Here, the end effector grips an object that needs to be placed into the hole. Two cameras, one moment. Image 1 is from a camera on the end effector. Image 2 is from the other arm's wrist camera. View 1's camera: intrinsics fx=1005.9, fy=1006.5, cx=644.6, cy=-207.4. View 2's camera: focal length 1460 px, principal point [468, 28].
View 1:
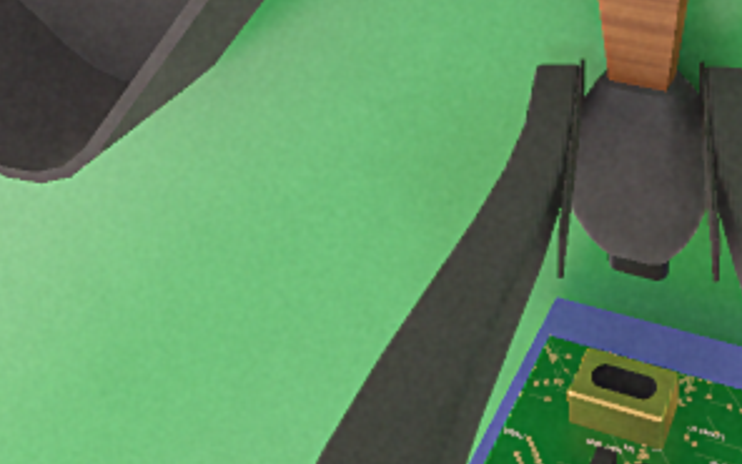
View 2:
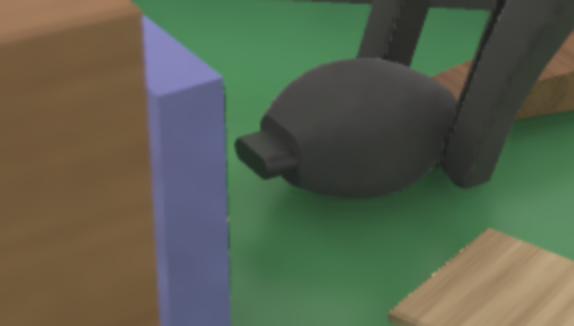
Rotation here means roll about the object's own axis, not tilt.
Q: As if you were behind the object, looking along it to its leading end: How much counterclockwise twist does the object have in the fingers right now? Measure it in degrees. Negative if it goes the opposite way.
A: -18
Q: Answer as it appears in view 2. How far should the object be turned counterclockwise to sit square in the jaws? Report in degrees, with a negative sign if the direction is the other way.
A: -18
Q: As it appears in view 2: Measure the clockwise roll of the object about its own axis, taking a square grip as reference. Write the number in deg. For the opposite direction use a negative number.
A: -18
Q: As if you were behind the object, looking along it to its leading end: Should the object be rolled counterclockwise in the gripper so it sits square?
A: Yes
